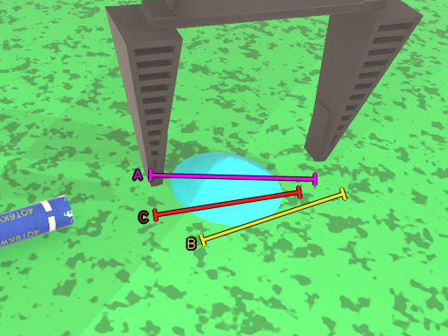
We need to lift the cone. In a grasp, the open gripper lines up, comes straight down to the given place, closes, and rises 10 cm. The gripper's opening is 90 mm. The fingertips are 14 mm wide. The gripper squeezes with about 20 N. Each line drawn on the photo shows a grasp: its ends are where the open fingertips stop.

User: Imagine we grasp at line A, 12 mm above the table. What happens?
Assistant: It slips out of the fingers as they lift.
